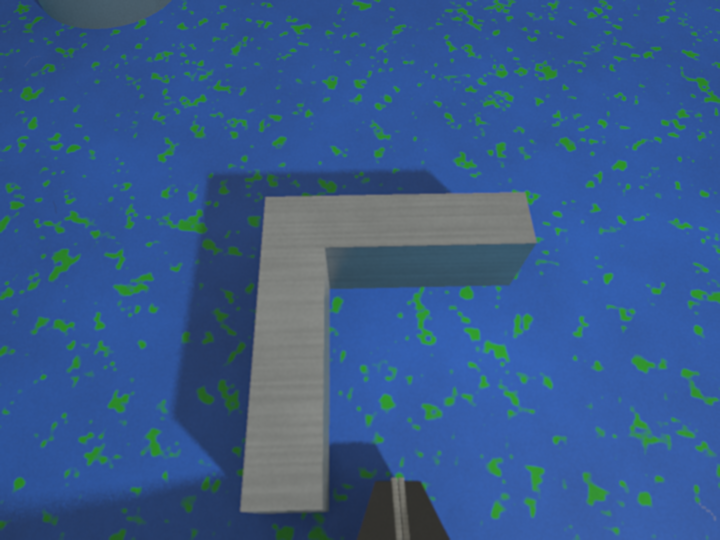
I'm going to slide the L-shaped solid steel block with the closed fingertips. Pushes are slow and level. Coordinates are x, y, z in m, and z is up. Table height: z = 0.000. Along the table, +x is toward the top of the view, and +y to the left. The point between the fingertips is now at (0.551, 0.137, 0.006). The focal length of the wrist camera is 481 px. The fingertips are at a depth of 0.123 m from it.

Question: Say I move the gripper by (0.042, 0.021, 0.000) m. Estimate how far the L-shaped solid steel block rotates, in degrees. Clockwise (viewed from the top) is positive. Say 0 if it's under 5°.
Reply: 18

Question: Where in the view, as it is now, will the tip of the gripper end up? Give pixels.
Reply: (320, 337)

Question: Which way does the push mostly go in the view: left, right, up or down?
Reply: up

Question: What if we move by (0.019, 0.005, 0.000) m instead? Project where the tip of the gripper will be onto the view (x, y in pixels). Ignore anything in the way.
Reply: (374, 417)

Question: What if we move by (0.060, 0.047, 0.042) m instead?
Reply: (200, 206)
